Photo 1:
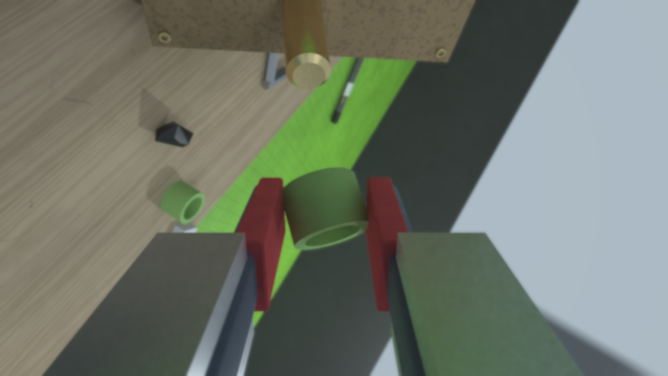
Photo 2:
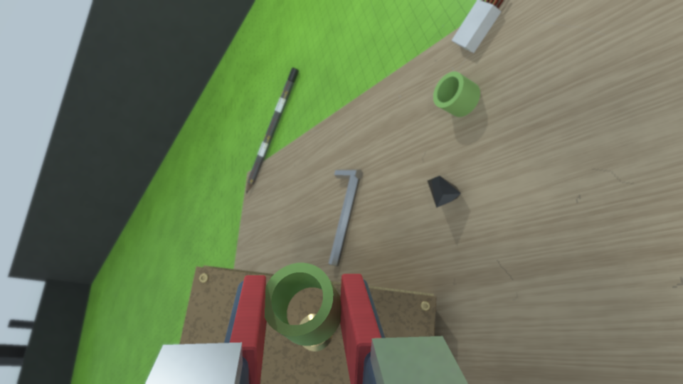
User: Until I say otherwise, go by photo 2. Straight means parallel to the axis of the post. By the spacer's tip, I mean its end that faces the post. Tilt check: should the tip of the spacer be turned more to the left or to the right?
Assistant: left

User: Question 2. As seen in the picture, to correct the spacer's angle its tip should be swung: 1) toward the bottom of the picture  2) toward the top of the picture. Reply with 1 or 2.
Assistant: 2

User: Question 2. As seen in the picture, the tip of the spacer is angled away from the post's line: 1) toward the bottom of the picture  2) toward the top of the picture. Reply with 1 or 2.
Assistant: 1

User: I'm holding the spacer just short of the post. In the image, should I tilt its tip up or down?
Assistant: Up

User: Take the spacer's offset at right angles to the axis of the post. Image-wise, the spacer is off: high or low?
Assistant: High
